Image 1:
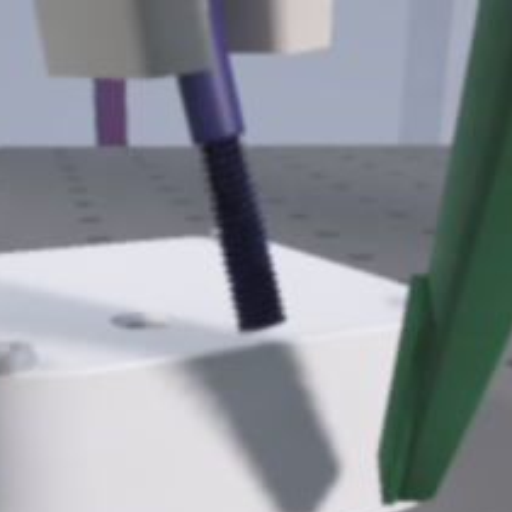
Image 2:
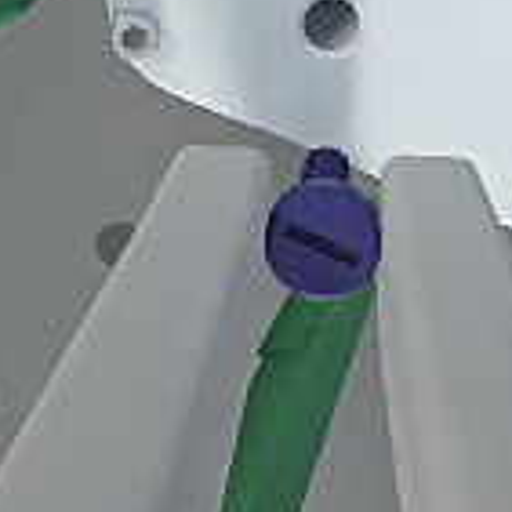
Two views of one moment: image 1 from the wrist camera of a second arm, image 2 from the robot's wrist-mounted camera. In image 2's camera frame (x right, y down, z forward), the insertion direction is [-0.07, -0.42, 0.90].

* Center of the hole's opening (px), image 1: [144, 320]
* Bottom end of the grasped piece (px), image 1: [262, 326]
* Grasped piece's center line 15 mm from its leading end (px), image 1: [230, 186]
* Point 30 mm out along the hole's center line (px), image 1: [136, 43]
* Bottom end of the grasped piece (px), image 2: [326, 168]
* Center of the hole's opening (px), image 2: [332, 26]
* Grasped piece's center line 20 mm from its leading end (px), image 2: [324, 203]
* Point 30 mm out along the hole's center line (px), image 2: [353, 129]
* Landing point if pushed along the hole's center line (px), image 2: [325, 161]
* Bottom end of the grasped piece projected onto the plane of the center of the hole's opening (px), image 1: [262, 345]

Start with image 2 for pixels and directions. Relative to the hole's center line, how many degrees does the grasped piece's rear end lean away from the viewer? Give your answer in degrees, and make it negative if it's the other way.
-15

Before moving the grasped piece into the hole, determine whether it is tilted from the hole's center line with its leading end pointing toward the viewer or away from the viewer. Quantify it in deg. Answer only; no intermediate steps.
15° away

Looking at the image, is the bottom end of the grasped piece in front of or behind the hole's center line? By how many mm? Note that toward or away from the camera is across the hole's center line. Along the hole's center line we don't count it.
17.4 mm behind

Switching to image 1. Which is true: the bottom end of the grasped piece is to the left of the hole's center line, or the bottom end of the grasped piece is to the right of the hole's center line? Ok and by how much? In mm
13.9 mm right

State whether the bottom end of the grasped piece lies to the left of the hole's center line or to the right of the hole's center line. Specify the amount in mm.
13.9 mm right
